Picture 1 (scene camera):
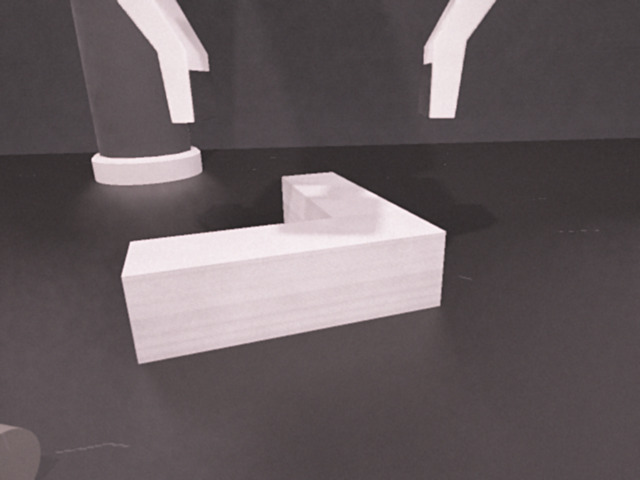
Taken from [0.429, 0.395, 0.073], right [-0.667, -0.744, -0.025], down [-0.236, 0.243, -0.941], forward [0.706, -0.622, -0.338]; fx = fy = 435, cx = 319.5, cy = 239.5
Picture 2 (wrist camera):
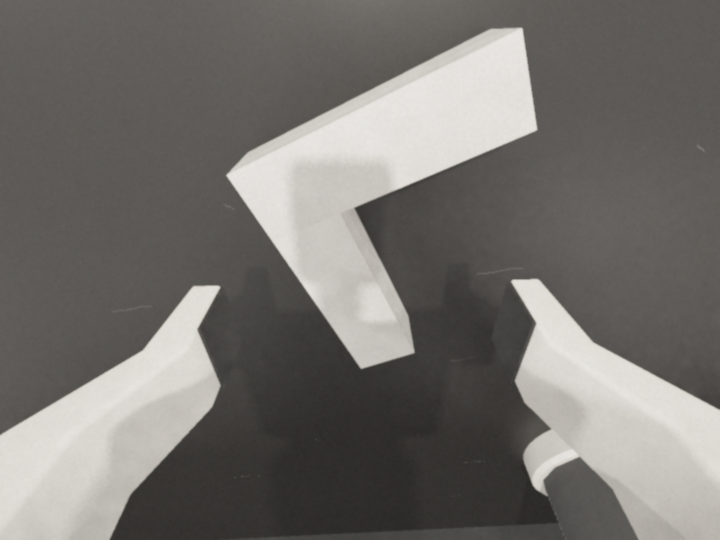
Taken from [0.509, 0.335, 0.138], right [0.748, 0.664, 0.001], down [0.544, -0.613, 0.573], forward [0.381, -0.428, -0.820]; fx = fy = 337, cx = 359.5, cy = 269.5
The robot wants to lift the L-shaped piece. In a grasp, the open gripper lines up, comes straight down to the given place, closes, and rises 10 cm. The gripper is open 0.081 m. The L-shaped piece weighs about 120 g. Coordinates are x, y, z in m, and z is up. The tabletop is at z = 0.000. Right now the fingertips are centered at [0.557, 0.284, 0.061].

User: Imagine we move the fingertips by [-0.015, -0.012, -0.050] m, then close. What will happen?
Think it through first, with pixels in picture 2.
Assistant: Open fingertips: [223, 233] and [413, 229]
Their height above the table: 0.010 m
Way in: clear.
The fingers overlap it by 0.016 m from their tips.
Width at the pads: 0.039 m
Once gripped, the pads press on it head-on.
Weight: about 120 g
Center of mass: [363, 217], 0.020 m horizontally from the middle of where it's gripped
The pads can hold that.
Answer: It's held firmly, and lifts cleanly.

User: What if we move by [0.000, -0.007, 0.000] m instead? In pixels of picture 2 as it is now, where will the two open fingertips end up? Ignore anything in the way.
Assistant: [222, 328] and [478, 323]

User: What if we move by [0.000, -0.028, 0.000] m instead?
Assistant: [192, 361] and [428, 357]

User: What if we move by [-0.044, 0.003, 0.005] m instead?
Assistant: [72, 235] and [407, 228]

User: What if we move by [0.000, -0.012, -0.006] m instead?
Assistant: [220, 324] and [461, 320]

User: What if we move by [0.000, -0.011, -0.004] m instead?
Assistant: [221, 324] and [466, 320]

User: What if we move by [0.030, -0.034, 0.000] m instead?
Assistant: [257, 402] and [469, 399]

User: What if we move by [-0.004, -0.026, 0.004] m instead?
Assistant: [178, 362] and [427, 358]
